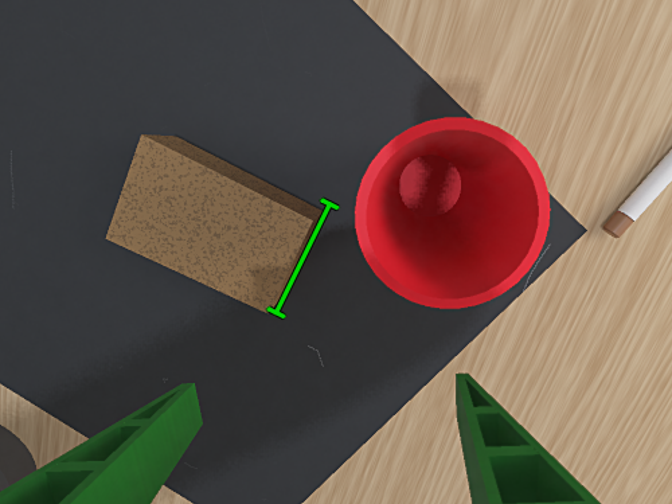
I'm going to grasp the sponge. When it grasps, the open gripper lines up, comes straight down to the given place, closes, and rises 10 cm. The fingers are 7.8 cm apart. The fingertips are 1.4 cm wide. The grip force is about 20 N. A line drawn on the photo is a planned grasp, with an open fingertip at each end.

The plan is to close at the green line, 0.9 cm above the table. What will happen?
It's held firmly, and lifts cleanly.
